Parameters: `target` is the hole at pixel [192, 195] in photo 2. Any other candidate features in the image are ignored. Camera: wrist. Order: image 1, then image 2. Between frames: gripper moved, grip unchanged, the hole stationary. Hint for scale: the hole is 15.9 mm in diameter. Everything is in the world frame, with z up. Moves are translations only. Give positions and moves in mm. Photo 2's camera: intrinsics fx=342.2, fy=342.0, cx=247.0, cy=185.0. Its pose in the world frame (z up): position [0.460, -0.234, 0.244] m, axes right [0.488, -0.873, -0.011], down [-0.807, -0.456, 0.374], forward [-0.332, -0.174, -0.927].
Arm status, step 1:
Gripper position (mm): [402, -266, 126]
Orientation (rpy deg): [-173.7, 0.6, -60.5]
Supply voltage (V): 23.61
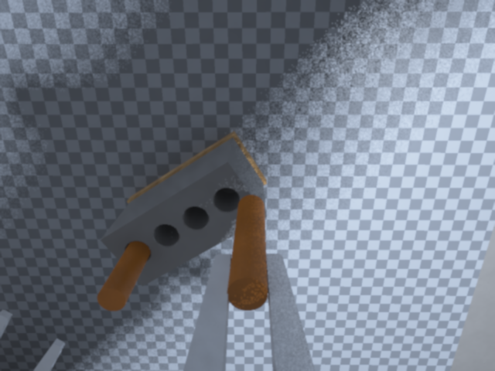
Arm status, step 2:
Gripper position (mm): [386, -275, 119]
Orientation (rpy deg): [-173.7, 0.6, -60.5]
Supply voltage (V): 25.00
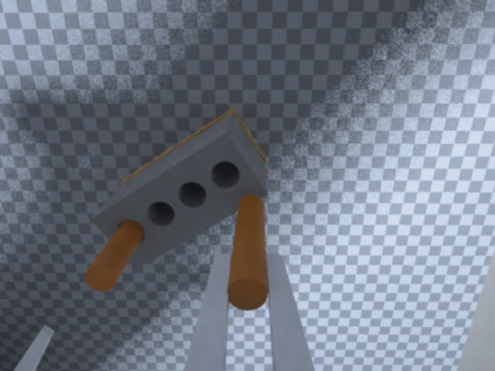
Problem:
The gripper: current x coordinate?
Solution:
386
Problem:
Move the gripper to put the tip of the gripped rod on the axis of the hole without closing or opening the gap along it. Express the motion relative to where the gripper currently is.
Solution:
[-12, 32, 0]
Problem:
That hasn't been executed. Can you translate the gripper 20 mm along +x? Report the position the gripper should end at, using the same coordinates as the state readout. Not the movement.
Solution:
[406, -275, 119]
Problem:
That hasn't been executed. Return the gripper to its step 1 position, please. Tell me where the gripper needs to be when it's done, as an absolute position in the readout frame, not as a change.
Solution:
[402, -266, 126]
